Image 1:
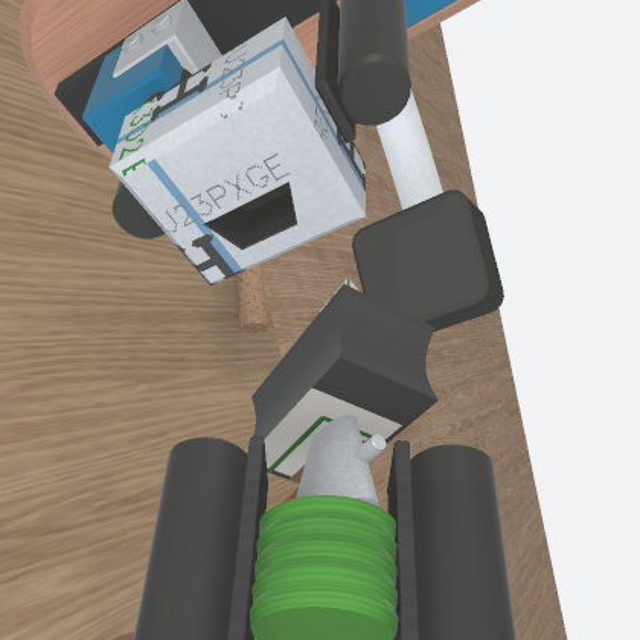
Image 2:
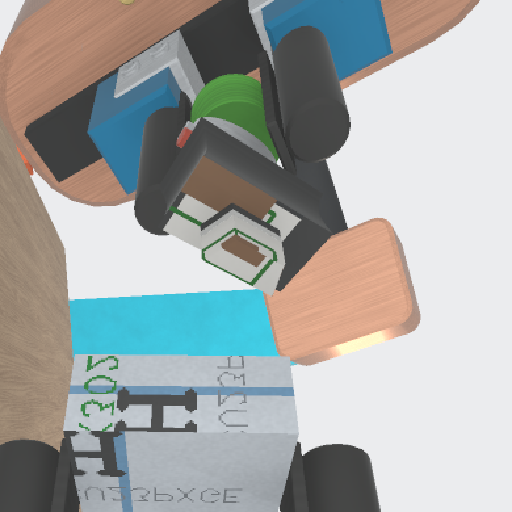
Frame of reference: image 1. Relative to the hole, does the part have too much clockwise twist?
No.
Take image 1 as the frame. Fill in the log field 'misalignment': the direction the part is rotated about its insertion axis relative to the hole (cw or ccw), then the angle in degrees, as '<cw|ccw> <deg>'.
ccw 31
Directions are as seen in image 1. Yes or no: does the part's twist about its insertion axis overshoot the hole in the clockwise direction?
No
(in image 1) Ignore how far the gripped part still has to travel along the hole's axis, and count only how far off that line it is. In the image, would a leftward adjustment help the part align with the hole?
Yes
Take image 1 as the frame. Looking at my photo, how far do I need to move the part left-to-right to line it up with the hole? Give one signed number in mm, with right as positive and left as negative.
-14.0 mm
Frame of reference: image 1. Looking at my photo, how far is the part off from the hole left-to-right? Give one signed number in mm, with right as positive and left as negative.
+14.0 mm
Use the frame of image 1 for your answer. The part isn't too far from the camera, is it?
Yes, it is.
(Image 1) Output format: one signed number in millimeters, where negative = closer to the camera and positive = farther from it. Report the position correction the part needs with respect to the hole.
-2.0
